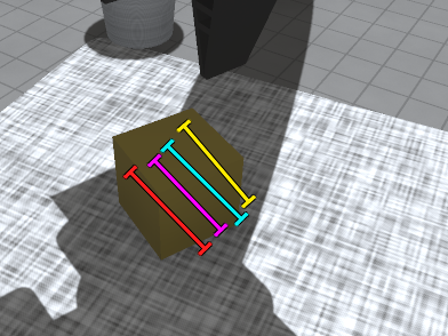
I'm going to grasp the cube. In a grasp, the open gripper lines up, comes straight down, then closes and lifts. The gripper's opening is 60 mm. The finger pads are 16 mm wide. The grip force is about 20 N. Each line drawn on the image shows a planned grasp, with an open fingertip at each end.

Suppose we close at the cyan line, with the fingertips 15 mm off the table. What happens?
It's held firmly, and lifts cleanly.
